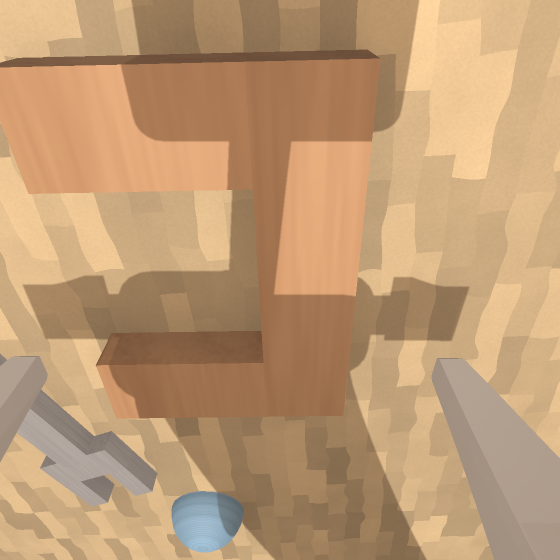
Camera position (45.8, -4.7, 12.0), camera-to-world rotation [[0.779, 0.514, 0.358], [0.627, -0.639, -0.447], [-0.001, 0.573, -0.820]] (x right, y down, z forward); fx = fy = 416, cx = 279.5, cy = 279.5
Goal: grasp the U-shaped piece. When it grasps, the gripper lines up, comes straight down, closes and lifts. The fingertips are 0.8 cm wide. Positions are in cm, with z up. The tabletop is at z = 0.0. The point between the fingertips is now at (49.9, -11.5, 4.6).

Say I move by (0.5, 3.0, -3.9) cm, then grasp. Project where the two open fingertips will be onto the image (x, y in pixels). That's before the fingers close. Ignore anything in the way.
(158, 224) and (484, 225)

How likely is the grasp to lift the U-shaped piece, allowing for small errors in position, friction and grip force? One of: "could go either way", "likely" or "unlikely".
likely

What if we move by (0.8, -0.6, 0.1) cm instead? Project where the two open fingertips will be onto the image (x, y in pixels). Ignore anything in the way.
(62, 393) and (436, 395)
